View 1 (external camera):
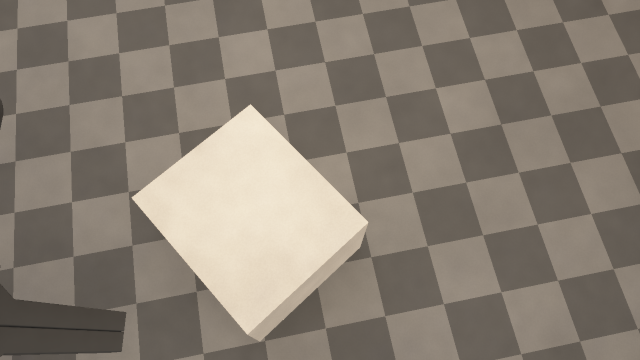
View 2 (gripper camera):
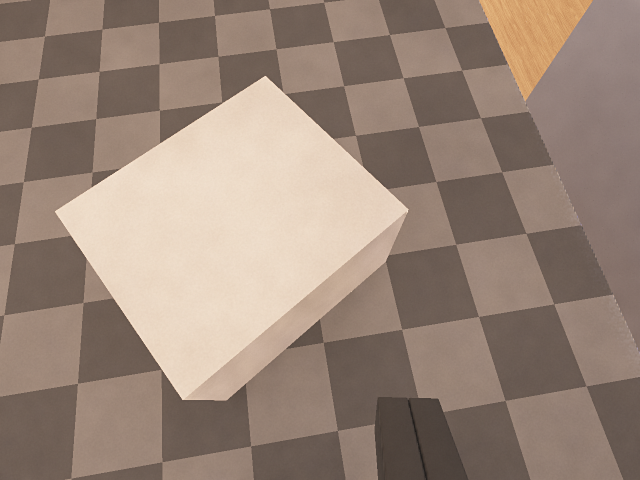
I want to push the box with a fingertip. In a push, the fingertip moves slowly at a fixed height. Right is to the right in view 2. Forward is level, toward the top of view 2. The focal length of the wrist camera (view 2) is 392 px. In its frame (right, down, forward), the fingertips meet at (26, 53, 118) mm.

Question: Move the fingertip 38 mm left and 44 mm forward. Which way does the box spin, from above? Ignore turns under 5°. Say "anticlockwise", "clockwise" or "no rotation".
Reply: no rotation

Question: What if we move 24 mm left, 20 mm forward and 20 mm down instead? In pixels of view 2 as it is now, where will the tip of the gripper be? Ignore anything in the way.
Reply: (325, 353)

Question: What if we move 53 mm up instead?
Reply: (463, 425)

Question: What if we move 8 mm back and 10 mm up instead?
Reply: (414, 447)

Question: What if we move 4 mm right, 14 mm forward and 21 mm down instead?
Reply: (402, 370)
